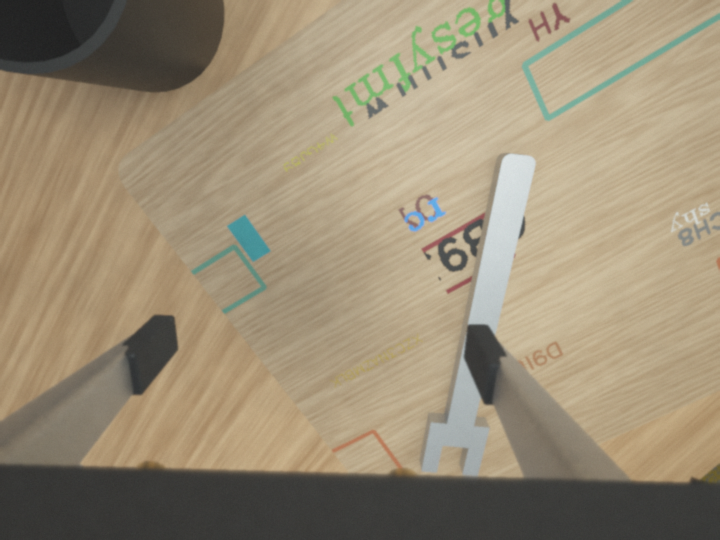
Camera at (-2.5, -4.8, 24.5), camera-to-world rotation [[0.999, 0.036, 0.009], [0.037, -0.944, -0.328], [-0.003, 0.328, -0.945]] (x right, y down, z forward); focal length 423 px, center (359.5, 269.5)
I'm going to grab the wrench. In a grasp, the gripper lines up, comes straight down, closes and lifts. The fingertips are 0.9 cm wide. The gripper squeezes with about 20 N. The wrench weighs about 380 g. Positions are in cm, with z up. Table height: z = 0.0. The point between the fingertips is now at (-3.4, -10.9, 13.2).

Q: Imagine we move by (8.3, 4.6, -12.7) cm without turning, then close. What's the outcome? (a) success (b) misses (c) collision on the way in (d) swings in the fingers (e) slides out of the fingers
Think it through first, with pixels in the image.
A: Open fingertips: (415, 153) and (572, 158)
Their height above the table: 0.5 cm
Way in: clear.
The fingers overlap it by 0.6 cm from their tips.
Width at the pads: 1.8 cm
Once gripped, the pads press on it head-on.
Weight: about 380 g
Center of mass: (474, 346), 11.7 cm horizontally from the middle of where it's gripped
That's more twist than the pads can resist.
Answer: d

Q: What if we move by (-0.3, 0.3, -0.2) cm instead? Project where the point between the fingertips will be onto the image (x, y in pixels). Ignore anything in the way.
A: (313, 326)

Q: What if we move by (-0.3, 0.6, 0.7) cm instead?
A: (309, 329)

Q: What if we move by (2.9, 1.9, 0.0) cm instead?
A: (424, 281)

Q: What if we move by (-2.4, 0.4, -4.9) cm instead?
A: (272, 269)

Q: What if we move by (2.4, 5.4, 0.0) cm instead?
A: (415, 152)

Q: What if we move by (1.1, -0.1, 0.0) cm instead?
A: (359, 342)

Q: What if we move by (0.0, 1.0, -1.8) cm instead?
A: (326, 284)
